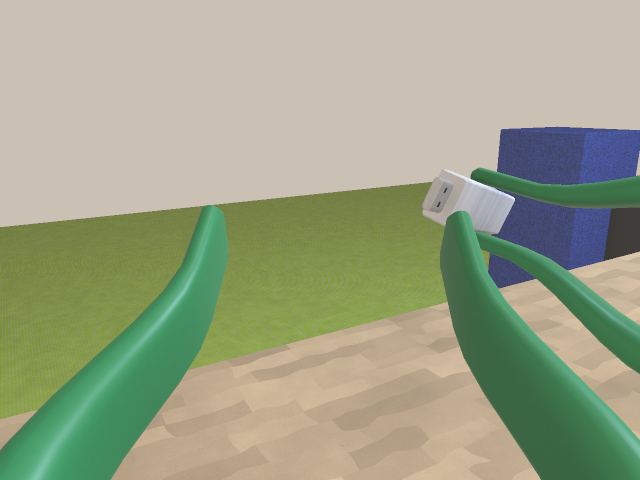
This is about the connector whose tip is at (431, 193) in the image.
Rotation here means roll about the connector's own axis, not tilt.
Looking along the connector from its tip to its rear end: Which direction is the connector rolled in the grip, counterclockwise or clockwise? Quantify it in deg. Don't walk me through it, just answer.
Clockwise, 6°
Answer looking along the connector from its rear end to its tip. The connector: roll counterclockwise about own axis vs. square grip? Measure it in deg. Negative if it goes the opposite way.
6
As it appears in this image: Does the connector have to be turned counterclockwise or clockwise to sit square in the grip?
Counterclockwise
